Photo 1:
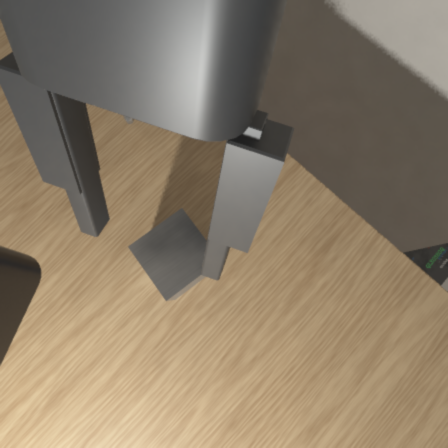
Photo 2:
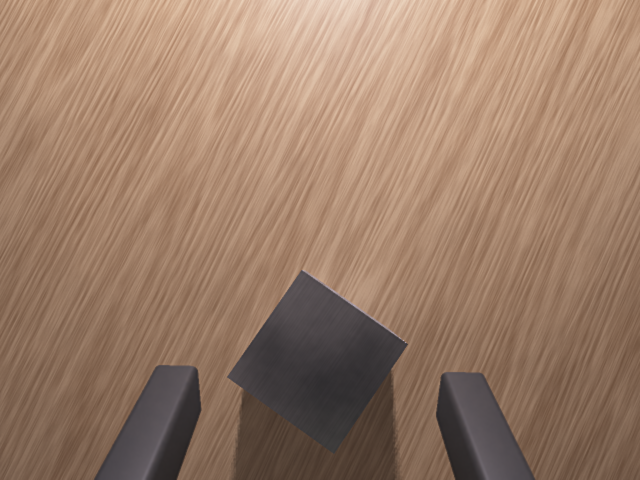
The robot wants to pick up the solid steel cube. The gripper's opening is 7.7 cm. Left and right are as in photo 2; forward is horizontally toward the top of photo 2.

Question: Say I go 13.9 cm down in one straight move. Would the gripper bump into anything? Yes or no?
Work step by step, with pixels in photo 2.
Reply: Path of the gripper's tip: (318, 391) to (320, 336)
Height above the table: 14.8 cm to 0.9 cm
After 8.1 cm, a finger hits the solid steel cube at (235, 364).
Answer: Yes
